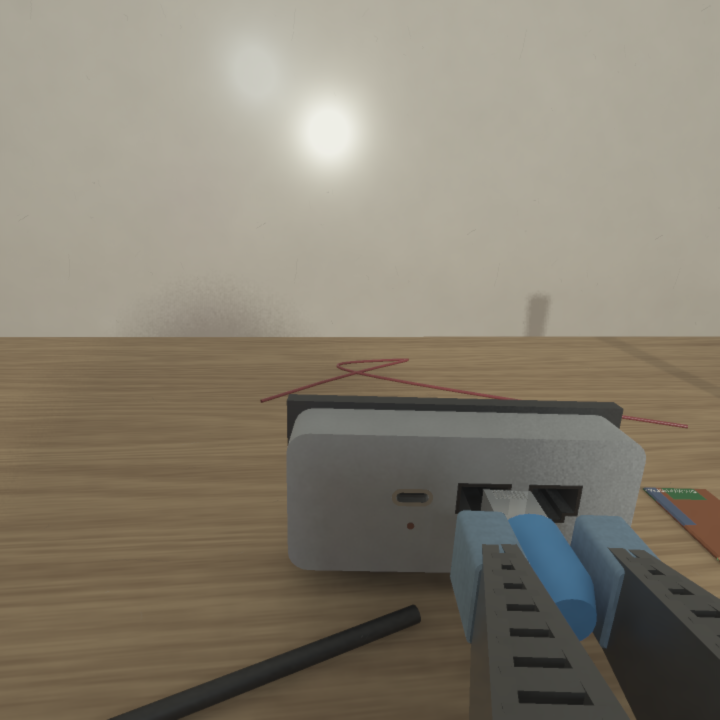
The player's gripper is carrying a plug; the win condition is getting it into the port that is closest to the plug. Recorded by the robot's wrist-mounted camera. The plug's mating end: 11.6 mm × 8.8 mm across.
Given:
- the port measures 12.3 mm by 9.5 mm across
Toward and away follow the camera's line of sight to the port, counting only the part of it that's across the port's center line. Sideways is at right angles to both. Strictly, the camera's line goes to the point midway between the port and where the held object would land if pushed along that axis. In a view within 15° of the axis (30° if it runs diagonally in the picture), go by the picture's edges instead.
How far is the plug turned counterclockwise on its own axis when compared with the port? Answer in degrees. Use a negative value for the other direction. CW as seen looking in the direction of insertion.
-1
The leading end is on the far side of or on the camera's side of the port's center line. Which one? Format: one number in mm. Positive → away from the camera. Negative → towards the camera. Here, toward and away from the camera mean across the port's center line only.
-3
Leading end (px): [505, 501]
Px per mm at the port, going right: 3.8
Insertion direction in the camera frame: [-0.01, -0.29, 0.96]
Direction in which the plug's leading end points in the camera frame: [0.00, -0.28, 0.96]
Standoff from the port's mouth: 8 mm
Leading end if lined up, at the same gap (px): [492, 518]
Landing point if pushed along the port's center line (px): [495, 483]
